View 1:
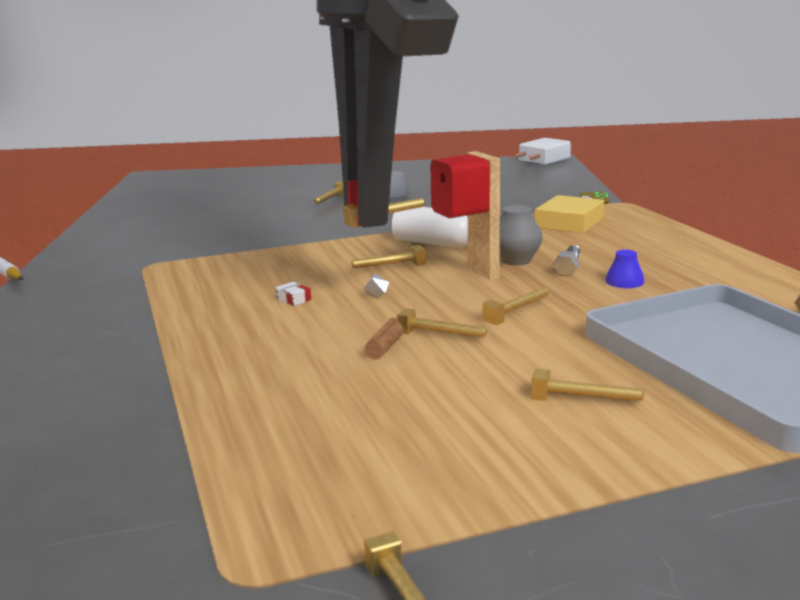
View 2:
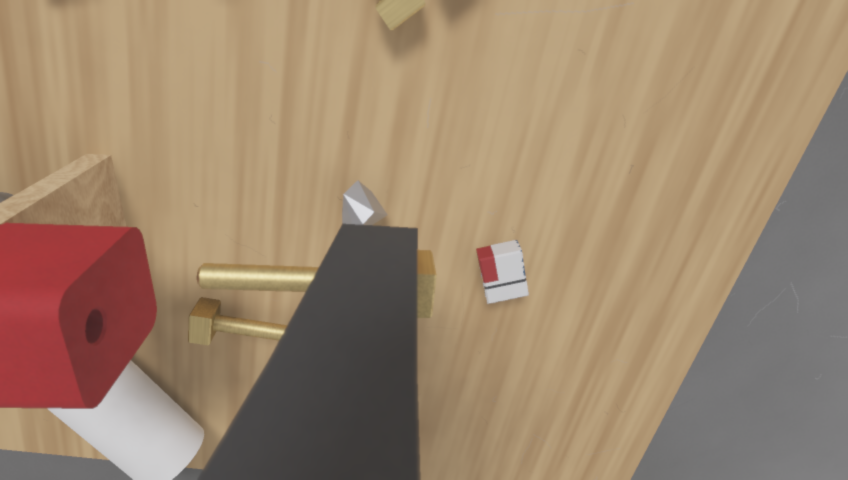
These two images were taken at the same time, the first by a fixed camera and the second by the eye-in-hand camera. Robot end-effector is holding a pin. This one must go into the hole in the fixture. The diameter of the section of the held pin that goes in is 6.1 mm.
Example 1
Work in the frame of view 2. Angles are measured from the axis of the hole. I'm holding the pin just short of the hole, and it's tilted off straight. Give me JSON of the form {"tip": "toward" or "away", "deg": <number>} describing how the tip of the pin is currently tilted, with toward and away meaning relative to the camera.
{"tip": "toward", "deg": 2}
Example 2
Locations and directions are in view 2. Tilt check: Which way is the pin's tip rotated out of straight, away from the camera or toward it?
The tip is rotated 2° toward the camera.
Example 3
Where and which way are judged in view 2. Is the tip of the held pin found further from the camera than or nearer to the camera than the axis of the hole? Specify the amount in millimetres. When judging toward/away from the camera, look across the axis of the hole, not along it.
Further, 7.9 mm
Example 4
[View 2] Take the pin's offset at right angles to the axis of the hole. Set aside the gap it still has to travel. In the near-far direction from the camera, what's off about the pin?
It's too far from the camera.
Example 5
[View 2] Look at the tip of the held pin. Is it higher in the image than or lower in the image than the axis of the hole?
Higher
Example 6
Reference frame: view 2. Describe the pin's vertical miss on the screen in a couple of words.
Too far up
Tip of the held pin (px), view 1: x=423, y=202
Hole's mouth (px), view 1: x=442, y=177
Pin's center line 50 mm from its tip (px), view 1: x=353, y=215
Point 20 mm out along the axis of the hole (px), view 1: x=415, y=181
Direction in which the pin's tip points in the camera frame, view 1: [0.90, -0.21, 0.38]
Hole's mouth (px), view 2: x=96, y=326
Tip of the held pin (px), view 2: x=199, y=275
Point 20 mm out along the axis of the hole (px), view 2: x=192, y=328
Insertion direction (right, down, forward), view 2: [-1.00, -0.03, -0.06]
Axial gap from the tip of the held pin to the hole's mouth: 17.8 mm
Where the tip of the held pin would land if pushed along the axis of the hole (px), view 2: x=120, y=273
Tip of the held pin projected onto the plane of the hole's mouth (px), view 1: x=446, y=198
